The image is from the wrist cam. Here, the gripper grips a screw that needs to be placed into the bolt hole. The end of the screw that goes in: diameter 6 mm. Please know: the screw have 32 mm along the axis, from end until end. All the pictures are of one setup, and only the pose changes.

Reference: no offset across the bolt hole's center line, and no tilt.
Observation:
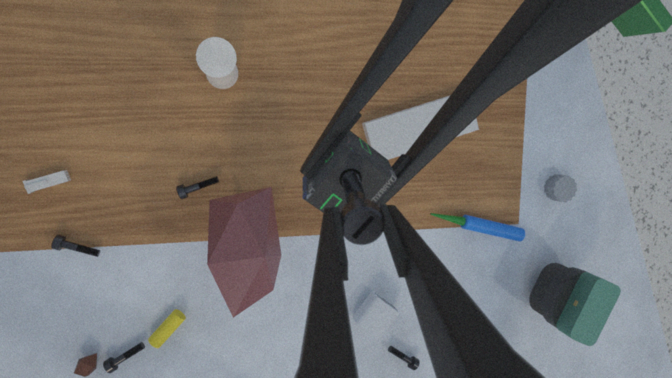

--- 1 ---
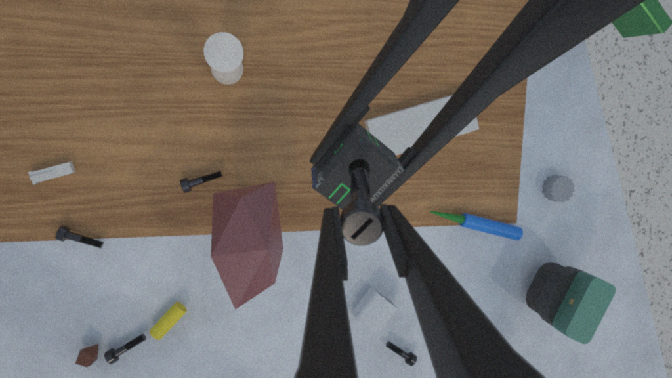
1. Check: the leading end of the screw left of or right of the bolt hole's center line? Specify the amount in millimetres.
0.4 mm left

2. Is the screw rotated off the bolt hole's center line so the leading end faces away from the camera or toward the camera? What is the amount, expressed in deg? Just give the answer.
1 deg toward

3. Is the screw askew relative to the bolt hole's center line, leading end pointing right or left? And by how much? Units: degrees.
6 deg right
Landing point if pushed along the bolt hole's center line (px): (357, 168)
